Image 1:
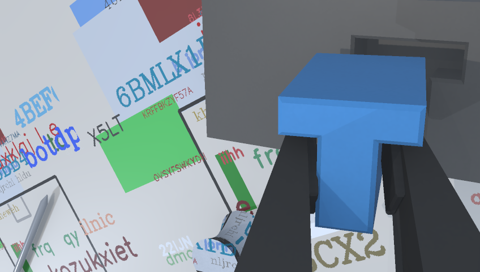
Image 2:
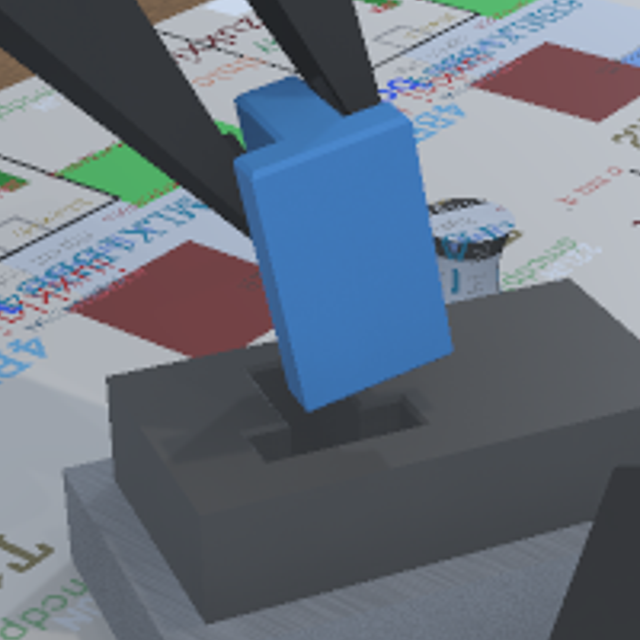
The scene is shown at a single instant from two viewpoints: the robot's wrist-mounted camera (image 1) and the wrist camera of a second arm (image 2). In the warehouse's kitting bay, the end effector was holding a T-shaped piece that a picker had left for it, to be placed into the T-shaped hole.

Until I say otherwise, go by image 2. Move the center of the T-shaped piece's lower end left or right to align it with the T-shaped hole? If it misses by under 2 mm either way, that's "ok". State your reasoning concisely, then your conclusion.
Tip at (348, 349), T-shaped hole at (313, 400)
Gap along the axis ≈ 6.7 mm
Pushed straight in, it lands at (349, 385)
Its miss has a component of 36.0 px right
Scale that way ≈ 6.28 px/mm
Offset = 36.0 / 6.28 = 5.7 mm
Final answer: Left
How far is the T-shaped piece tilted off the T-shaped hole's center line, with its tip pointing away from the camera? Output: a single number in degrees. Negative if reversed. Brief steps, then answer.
If it were straight, the T-shaped piece would be seen about 60° from end-on
It's seen about 56° from end-on
Its back end leans 60 - 56 = 4° toward the camera, so its tip points away from the camera
Final answer: 4
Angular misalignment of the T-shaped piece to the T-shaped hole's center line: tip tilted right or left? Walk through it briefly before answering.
Tip at (348, 349)
30 mm back along its center line: (312, 184)
If it were straight, that would be at (348, 174)
The difference has a component of 35.8 px left
At about 6.71 px/mm, that's 35.8 / 6.71 = 5.3 mm
Its back end leans asin(5.3 / 30) = 10° that way, so its tip points right
Final answer: Right
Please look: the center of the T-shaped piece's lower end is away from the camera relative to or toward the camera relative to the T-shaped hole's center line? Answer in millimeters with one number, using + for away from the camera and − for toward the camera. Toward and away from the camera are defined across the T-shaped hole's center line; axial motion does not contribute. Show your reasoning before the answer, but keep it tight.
Image 2: tip at (348, 349), T-shaped hole at (313, 400)
Image 1: tip at (366, 105), T-shaped hole at (402, 94)
Let g be the gap along the axis, d the offset away from image 2's camera, and s the offset to the right in image 2
s ≈ 5.7 mm
In image 2 it looks 8.0 mm out along the axis: 0.85 g + 0.52 d - 0.01 s = 8.0
In image 1 it looks 7.6 mm out along the axis: 0.32 g + 0.92 d + 0.23 s = 7.6
Solving: g = 6.7 mm, d = 4.5 mm
Final answer: 4.5
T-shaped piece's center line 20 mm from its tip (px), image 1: (358, 130)
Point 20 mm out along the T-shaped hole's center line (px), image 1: (381, 116)
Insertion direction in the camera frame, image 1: [0.47, -0.30, 0.83]
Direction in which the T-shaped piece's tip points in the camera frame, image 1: [0.29, -0.33, 0.90]
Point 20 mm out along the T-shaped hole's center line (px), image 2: (311, 288)
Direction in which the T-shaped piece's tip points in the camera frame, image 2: [0.15, 0.77, 0.63]
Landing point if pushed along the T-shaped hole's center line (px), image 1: (374, 98)
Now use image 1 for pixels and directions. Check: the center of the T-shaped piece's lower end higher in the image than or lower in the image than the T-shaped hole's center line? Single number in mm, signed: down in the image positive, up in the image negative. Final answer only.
1.9
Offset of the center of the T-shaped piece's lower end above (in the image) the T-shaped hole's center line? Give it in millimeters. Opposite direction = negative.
-1.9
